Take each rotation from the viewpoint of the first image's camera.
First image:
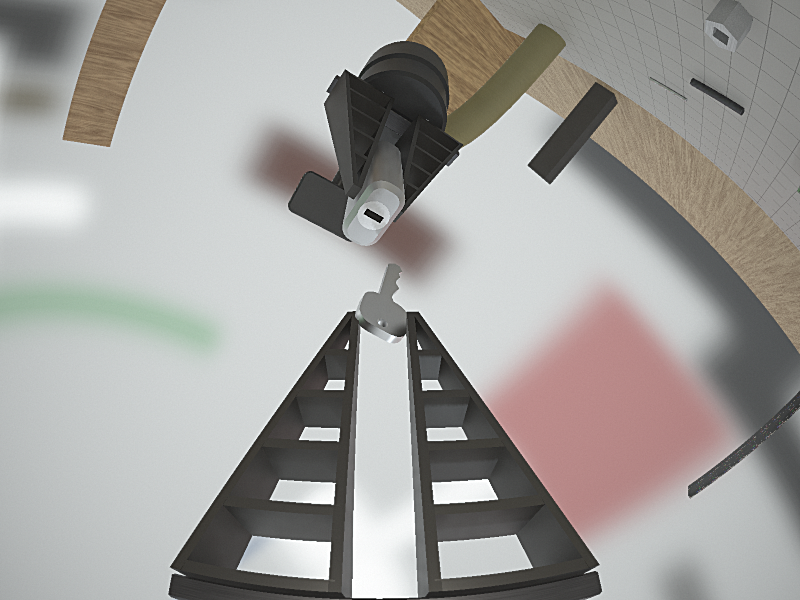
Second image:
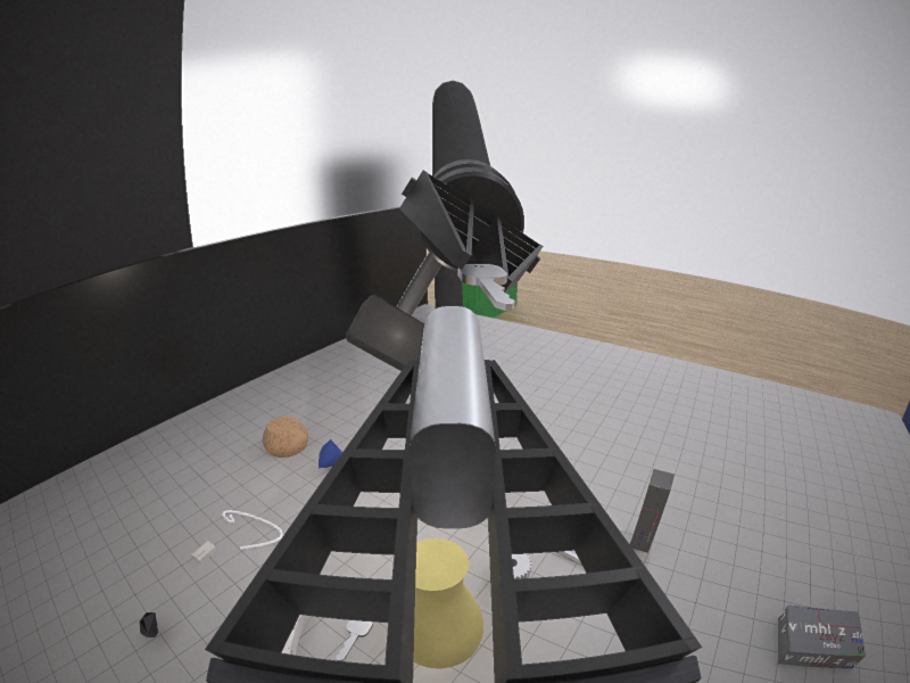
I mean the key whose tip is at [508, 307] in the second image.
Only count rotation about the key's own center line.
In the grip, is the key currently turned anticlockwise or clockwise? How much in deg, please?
29° clockwise
